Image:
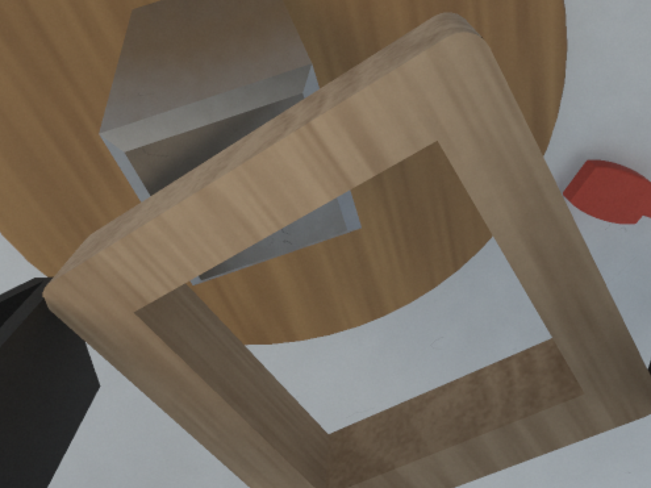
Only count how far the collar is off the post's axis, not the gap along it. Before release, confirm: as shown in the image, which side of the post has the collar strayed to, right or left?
Right
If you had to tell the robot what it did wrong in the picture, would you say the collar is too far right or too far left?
I'd say it's too far right.
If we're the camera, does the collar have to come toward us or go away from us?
toward us
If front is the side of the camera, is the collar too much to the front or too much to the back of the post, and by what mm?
Too much to the back, 12.4 mm.
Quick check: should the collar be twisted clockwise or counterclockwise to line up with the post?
clockwise
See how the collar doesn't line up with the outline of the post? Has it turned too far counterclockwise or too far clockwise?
counterclockwise
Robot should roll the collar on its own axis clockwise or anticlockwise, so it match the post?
clockwise
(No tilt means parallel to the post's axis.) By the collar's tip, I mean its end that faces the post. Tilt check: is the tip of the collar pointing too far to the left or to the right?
right
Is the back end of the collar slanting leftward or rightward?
It slants leftward.
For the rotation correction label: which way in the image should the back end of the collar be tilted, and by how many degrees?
Right, 12°
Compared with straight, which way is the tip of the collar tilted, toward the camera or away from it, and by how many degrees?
Away from the camera, 10°
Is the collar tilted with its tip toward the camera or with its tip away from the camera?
It's tilted 10° with its tip away from the camera.
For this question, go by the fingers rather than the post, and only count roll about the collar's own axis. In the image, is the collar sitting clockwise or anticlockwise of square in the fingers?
anticlockwise
